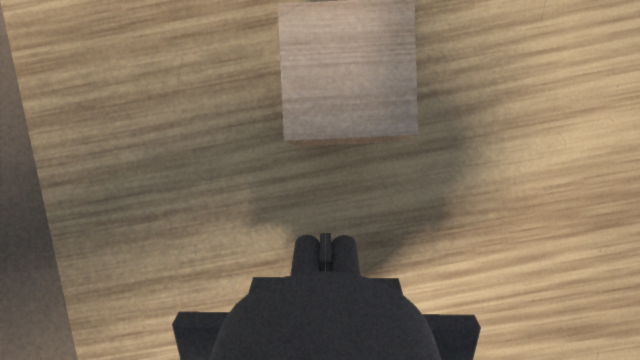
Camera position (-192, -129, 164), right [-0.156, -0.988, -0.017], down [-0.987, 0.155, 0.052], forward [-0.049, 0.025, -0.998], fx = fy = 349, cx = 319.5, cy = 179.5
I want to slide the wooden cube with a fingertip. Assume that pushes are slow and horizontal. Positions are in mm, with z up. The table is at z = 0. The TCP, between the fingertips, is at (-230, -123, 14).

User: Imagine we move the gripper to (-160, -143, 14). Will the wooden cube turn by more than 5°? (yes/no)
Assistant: no

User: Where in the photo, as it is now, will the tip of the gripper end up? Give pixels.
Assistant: (346, 79)

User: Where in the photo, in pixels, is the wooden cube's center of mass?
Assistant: (344, 84)

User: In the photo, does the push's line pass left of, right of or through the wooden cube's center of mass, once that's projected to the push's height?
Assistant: Through it
